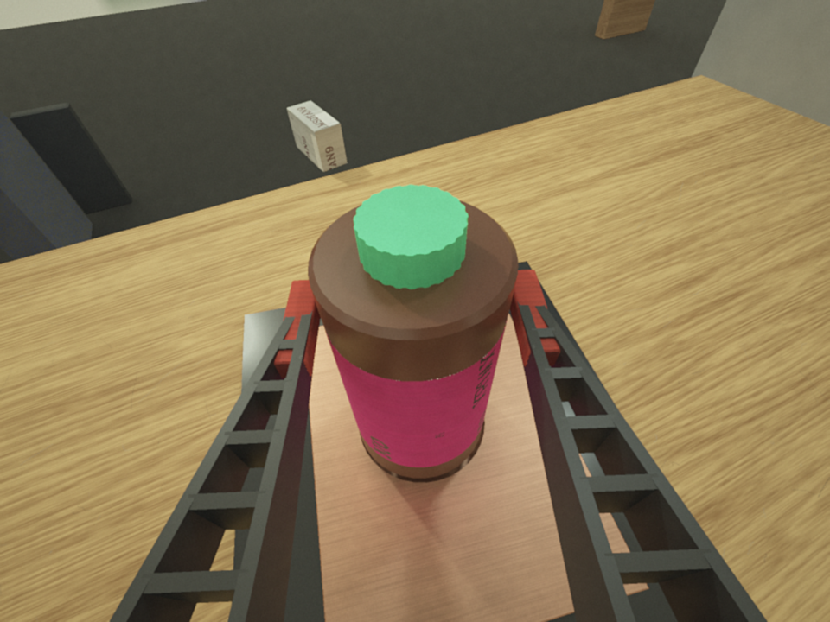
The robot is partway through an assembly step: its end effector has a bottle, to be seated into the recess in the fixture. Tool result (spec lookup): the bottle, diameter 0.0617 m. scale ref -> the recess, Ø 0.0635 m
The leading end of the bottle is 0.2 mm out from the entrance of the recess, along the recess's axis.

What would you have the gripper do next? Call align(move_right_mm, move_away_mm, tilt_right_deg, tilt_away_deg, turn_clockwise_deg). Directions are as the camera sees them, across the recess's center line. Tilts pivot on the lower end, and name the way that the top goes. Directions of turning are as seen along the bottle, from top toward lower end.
align(0.6, -0.4, 0, 0, 0)
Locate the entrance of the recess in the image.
[421, 417]
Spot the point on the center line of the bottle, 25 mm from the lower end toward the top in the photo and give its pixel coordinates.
[419, 392]
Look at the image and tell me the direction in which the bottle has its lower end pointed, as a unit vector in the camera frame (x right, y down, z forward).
[0.03, 0.64, 0.77]
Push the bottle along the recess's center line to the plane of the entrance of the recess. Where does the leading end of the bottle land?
[420, 416]
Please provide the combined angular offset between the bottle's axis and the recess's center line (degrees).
0 degrees
